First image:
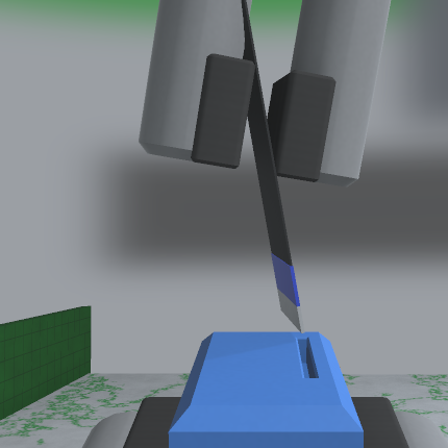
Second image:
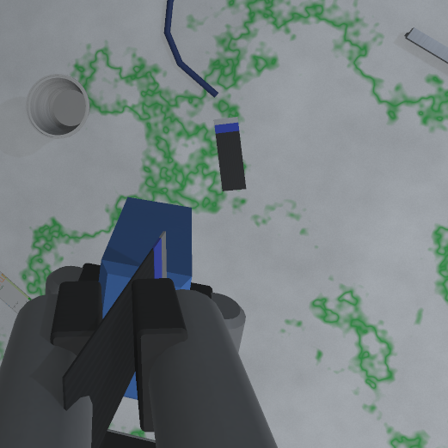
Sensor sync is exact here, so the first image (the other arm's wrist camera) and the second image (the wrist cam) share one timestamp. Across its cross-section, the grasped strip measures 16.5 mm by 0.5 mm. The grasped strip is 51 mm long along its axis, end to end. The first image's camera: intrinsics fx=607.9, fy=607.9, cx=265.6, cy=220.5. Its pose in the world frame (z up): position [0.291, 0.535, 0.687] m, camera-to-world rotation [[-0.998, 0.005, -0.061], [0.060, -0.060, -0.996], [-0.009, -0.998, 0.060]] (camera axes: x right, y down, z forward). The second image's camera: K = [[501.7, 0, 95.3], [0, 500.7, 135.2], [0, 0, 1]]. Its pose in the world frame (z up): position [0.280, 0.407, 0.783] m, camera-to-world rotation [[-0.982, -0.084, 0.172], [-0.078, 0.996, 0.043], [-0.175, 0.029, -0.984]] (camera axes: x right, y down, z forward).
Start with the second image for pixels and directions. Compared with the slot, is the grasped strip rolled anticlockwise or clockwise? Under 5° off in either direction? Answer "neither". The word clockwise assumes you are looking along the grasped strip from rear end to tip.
anticlockwise
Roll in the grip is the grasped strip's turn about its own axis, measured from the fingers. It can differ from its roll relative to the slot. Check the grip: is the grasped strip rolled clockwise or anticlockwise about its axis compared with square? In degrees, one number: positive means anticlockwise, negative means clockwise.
-1
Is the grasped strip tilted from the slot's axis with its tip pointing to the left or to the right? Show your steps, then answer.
Tip at (165, 268)
30 mm back along its center line: (122, 344)
If it were straight, that would be at (155, 353)
The difference has a component of 34.0 px to the left
At about 6.54 px/mm, that's 34.0 / 6.54 = 5.2 mm
Its rear end leans asin(5.2 / 30) = 10° that way, so its tip points to the right
Answer: right
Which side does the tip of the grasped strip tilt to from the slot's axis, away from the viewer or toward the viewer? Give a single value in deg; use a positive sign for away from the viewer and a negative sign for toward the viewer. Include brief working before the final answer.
Tip at (165, 268)
30 mm back along its center line: (122, 344)
If it were straight, that would be at (155, 353)
The difference has a component of 1.0 px toward the viewer
At about 5.82 px/mm, that's 1.0 / 5.82 = 0.2 mm
Its rear end leans asin(0.2 / 30) = 0° that way
Answer: 0
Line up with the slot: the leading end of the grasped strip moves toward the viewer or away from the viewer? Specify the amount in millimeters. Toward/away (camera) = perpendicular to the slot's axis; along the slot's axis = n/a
away, 15.3 mm
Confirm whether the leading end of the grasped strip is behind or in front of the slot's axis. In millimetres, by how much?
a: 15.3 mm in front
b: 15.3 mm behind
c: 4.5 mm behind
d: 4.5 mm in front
a
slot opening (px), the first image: (305, 355)
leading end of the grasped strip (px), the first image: (291, 320)
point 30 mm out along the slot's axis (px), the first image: (307, 128)
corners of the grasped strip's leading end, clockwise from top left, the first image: (281, 310), (284, 309), (304, 332), (301, 333)
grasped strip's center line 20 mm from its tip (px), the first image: (270, 196)
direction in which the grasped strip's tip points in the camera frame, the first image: [0.17, 0.98, 0.09]
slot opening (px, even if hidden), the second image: (161, 332)
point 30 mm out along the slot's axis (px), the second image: (150, 436)
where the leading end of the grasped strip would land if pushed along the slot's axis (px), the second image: (165, 267)
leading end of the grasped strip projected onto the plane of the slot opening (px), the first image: (291, 325)
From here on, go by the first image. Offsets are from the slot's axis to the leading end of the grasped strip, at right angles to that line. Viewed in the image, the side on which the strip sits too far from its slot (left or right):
Left
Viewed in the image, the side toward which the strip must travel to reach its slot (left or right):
Right
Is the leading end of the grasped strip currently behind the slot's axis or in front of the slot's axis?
behind
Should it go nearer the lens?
Yes
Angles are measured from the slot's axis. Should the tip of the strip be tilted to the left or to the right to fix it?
The tip should be tilted to the left.
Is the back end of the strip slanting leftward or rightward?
It slants leftward.
